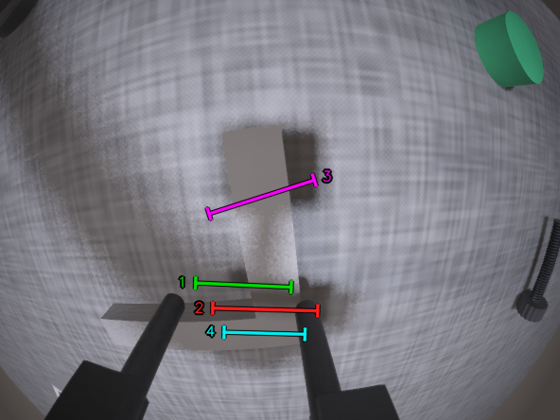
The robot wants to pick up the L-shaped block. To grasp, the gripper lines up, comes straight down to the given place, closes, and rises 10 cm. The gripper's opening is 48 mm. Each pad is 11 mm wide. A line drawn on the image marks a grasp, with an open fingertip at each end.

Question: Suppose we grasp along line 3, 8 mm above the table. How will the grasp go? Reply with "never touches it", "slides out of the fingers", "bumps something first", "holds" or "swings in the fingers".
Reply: holds
